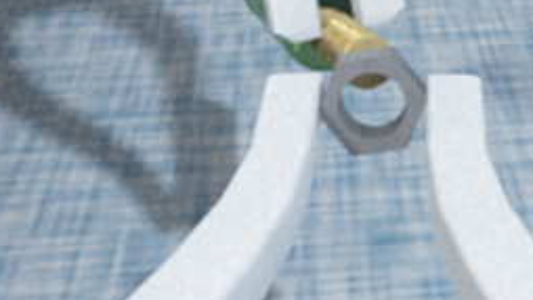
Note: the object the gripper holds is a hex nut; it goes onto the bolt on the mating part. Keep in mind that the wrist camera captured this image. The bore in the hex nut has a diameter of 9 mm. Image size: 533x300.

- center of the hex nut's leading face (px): (374, 94)
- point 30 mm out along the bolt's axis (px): (432, 116)
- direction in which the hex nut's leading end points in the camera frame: [0.01, -0.23, 0.97]
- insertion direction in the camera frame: [-0.28, -0.22, 0.93]
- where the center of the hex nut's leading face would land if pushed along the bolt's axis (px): (368, 88)
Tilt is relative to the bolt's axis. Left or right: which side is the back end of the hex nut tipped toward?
Left
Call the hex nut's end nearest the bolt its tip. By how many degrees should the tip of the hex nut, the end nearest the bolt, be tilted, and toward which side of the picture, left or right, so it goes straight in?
17° to the left
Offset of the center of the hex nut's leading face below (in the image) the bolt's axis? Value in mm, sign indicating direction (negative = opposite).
3.7
